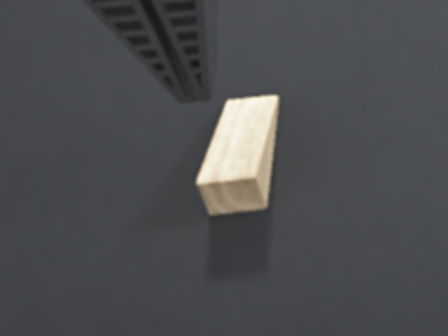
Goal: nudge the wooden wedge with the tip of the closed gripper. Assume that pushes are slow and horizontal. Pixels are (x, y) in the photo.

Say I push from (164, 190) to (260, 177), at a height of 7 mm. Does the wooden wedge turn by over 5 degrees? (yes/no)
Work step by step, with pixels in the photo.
In the photo, it goes mostly right.
The center of mass is at (240, 156).
The push's line passes below the center of mass.
Pushing right, below the center of mass, turns it counterclockwise.
Answer: yes
